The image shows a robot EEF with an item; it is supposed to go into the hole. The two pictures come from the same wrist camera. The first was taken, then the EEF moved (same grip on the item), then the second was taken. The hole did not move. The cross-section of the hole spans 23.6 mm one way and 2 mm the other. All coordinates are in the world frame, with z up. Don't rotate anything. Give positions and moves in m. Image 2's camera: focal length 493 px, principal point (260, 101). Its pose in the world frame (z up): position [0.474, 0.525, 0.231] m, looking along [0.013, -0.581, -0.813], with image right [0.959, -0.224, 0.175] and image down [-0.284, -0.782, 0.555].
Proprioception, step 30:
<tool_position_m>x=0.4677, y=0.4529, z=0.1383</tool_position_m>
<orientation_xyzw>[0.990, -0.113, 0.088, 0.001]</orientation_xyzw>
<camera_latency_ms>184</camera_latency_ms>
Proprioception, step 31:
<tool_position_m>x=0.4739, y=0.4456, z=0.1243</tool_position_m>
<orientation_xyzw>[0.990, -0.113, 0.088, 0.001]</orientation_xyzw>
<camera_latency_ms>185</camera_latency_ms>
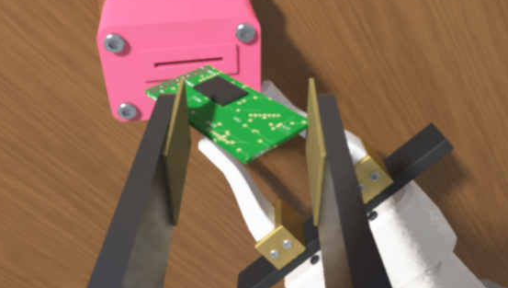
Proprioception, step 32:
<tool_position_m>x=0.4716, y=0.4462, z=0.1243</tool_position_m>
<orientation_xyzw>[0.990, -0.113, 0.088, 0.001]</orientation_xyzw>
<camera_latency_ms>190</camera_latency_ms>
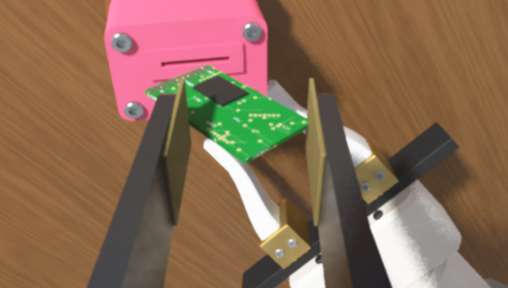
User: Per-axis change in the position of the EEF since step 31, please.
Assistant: x=-0.0023, y=0.0006, z=0.0000
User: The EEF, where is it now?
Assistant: x=0.4716, y=0.4462, z=0.1243
